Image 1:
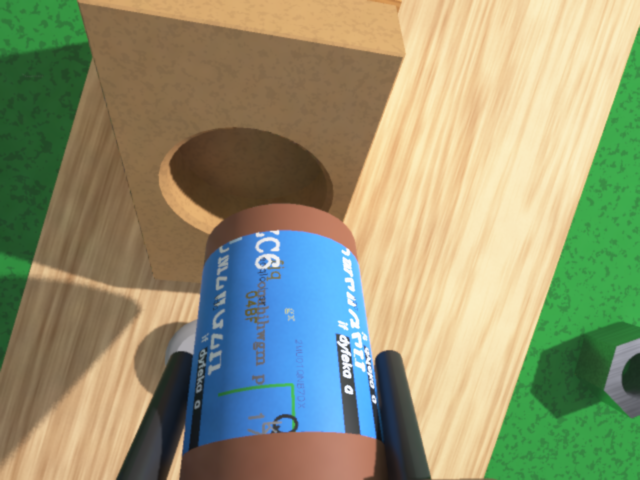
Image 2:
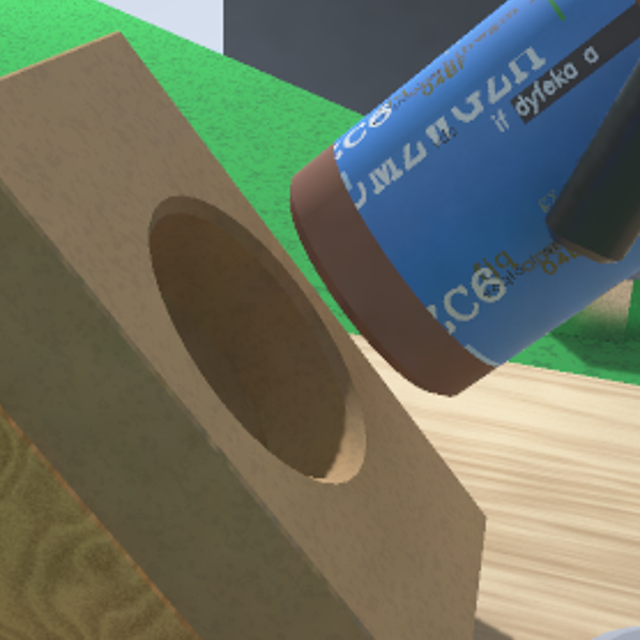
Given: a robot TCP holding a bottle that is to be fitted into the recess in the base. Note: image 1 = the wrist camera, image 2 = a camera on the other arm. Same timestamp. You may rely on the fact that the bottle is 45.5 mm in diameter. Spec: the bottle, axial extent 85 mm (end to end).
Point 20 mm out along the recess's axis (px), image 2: (362, 270)
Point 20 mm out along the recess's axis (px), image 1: (241, 247)
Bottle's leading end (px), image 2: (370, 290)
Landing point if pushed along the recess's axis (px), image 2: (300, 337)
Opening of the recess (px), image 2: (265, 336)
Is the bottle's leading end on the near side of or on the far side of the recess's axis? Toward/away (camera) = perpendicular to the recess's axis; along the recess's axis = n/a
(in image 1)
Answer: Far side
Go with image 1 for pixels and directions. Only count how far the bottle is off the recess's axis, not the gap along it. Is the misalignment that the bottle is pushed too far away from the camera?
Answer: Yes
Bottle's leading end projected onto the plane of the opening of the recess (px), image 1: (284, 209)
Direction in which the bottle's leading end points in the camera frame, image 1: [-0.07, -0.80, 0.60]
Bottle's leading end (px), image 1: (281, 247)
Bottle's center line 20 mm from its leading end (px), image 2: (466, 218)
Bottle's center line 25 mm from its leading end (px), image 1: (283, 321)
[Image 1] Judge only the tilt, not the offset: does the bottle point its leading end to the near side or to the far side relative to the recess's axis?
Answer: Far side
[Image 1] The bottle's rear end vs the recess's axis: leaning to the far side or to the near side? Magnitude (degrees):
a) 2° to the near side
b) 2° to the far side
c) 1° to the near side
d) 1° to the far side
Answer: a
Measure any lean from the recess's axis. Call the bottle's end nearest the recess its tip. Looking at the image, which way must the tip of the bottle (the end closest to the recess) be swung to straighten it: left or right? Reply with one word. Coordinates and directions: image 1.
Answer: right
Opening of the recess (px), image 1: (248, 194)
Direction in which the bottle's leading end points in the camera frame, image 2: [-0.77, 0.54, 0.34]
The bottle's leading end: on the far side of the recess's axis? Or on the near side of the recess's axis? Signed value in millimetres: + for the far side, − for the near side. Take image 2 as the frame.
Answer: 13
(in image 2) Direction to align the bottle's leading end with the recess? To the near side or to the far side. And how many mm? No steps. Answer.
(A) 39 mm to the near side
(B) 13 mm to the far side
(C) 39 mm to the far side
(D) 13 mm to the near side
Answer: D
